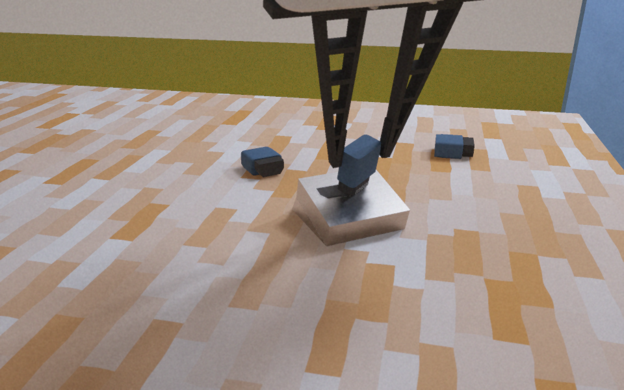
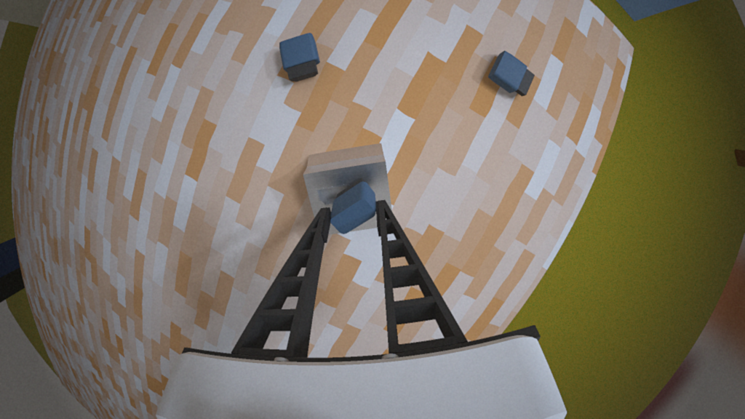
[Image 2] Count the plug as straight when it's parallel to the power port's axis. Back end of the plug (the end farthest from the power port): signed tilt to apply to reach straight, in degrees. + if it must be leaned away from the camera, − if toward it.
-3°
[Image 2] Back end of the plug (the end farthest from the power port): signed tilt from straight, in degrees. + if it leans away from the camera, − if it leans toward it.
3°
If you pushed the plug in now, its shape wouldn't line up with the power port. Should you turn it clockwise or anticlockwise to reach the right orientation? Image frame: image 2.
Turn it clockwise.
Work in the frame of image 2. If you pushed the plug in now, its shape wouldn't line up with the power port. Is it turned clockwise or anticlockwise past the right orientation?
It's turned anticlockwise past it.
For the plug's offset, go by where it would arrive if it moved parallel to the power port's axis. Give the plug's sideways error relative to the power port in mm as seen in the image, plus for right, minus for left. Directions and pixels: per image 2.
+14 mm
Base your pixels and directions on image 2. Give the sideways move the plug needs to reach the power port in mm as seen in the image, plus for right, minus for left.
-14 mm
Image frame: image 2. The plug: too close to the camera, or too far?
Too close
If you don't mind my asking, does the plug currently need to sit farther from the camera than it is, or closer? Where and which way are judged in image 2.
farther
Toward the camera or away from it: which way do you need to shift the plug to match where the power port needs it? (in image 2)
Away
